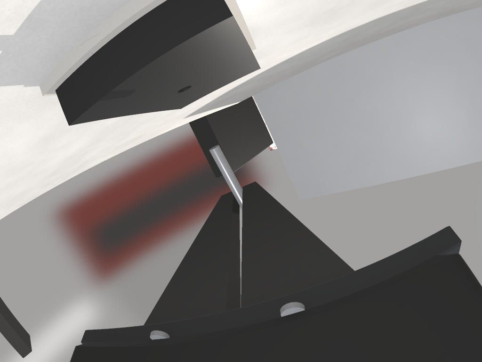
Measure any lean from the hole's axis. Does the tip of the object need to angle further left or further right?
Further right

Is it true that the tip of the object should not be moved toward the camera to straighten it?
Yes

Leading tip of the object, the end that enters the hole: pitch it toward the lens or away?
Away

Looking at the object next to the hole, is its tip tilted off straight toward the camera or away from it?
Its tip is tilted off toward the camera.

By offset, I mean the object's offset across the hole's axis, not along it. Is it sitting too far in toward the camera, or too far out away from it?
Too far out away from it
